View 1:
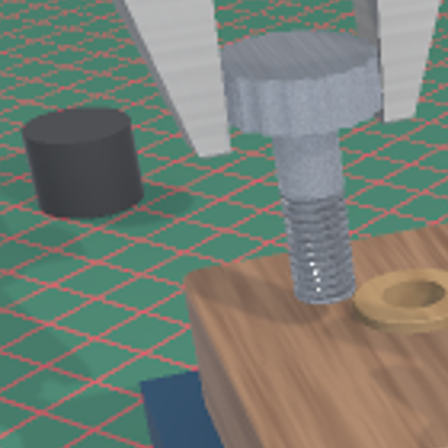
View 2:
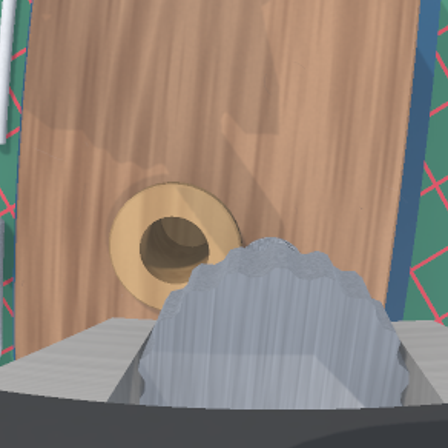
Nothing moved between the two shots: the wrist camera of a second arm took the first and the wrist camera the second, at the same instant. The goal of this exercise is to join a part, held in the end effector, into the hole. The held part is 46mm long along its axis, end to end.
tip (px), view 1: x=325, y=291
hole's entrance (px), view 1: x=413, y=294
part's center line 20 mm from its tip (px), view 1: x=312, y=193
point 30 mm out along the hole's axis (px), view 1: x=399, y=148
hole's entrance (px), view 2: x=174, y=250
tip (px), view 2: x=270, y=269
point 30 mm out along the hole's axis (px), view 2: x=144, y=310
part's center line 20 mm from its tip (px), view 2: x=271, y=310
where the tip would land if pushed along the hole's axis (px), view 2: x=270, y=262
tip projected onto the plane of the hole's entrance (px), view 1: x=327, y=310
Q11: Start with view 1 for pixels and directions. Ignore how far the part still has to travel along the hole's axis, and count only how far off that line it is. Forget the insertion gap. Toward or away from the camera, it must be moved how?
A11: Away from the camera
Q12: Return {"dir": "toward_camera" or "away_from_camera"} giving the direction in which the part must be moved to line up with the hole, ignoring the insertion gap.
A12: {"dir": "away_from_camera"}
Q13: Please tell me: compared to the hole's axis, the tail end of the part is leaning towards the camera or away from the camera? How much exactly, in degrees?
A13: 0.0 degrees
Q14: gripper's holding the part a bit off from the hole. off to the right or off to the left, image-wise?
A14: to the left
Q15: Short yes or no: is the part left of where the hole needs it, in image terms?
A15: Yes
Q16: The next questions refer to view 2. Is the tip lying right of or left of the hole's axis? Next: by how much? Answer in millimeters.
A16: right, 16.9 mm
